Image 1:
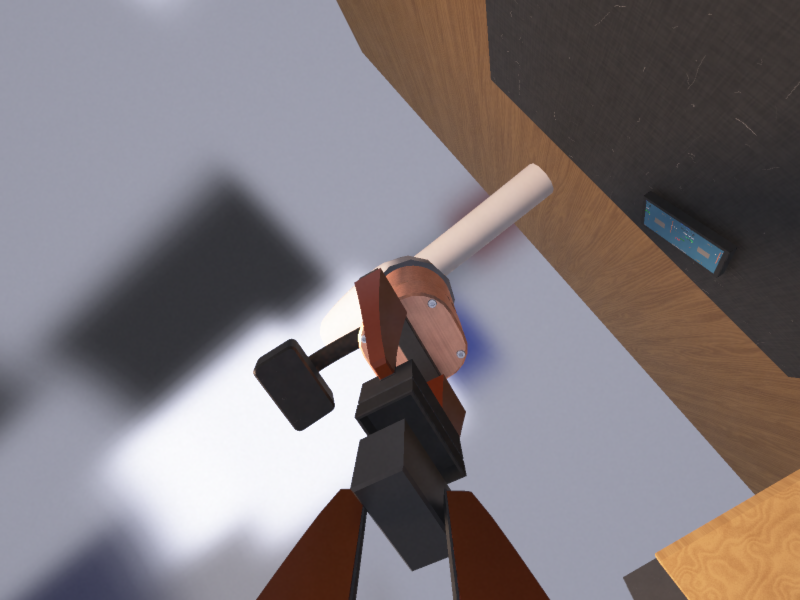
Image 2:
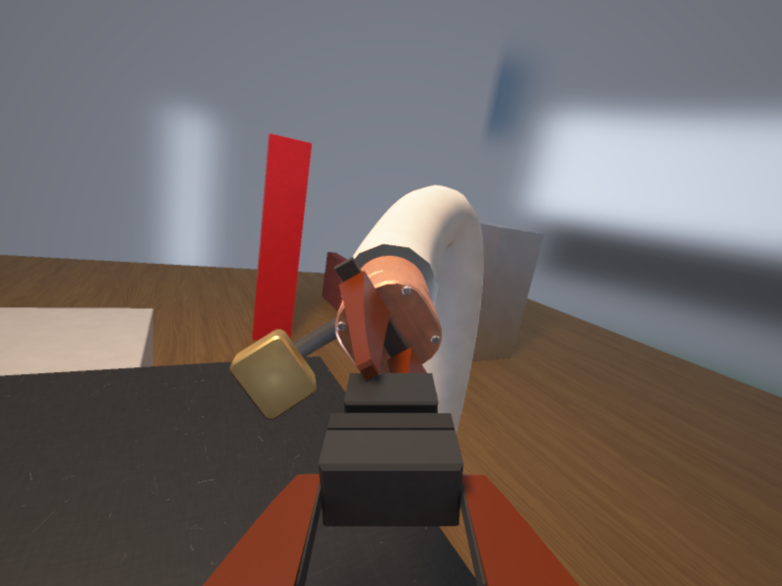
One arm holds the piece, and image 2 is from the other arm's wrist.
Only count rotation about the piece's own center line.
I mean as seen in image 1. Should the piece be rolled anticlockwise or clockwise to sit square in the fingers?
Clockwise

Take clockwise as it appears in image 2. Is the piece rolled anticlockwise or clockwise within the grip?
Clockwise

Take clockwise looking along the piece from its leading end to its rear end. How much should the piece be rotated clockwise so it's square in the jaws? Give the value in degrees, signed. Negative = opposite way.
-30

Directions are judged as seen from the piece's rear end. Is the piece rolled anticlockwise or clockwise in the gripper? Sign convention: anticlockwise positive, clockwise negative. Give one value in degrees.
30
